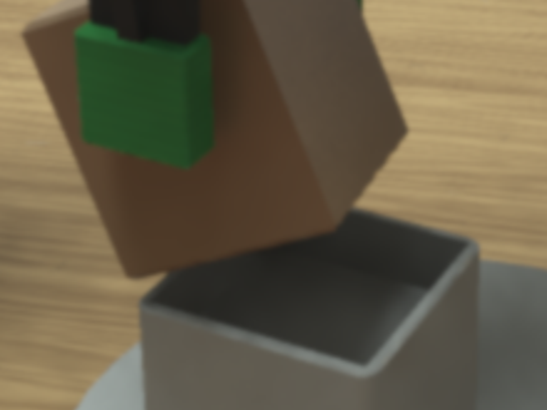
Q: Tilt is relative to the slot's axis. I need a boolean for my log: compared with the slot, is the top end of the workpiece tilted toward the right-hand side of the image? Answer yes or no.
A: no

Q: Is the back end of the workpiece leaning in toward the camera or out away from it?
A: away

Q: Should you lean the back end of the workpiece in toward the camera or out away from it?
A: toward

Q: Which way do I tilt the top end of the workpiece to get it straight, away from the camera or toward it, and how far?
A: Toward the camera, 13.7 degrees

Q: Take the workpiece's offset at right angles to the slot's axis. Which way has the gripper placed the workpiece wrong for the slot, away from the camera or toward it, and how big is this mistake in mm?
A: Away from the camera, 2.5 mm.

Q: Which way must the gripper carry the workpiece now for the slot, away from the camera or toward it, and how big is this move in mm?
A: Toward the camera, 2.5 mm.

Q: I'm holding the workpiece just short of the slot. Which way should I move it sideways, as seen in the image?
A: Right.

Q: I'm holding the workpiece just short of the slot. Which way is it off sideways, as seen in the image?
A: Left.
